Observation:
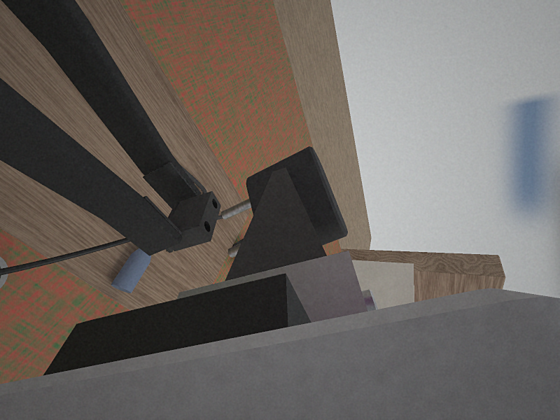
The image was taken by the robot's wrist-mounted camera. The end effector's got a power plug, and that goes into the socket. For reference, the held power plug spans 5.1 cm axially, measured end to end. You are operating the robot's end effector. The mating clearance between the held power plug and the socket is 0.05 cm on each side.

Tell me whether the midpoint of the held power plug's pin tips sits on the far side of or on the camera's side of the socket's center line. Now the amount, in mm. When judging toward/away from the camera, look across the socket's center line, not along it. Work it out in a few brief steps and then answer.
Leading end at x=226, y=233, socket at x=211, y=214
Gap along the axis ≈ 9.2 mm
Pushed straight in, it lands at x=208, y=239
Its miss has a component of 9.7 px towards the camera
Scale that way ≈ 0.94 px/mm
Offset = 9.7 / 0.94 = 10.3 mm
=> camera's side, 10.3 mm

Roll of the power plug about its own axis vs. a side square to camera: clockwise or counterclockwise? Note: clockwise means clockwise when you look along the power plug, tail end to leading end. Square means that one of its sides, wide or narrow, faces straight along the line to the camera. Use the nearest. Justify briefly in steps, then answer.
Across its leading end, its midline runs from x=222, y=212 to x=230, y=257
Square to the camera, that would run from x=216, y=211 to x=236, y=256
So it's rolled about 26° clockwise
=> clockwise

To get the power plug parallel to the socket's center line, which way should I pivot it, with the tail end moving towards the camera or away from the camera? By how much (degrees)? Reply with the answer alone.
away, 5°

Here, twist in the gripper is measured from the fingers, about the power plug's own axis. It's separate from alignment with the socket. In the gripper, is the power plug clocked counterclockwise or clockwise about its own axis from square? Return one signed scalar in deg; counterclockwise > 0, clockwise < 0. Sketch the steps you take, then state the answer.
Across its leading end, its midline runs from x=222, y=212 to x=230, y=257
Square in the fingers, that would run from x=230, y=218 to x=222, y=252
So it's rolled about 31° counterclockwise
=> 31

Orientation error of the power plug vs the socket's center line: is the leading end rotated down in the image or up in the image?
down

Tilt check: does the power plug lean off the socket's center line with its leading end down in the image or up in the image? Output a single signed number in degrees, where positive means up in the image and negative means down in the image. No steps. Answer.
-7

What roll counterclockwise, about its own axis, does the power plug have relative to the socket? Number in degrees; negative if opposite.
31

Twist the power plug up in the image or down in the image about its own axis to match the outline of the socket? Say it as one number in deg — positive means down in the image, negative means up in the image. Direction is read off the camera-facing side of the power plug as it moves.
-31
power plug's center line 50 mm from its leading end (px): x=327, y=189
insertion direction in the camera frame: [-0.94, 0.27, 0.20]
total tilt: 9°
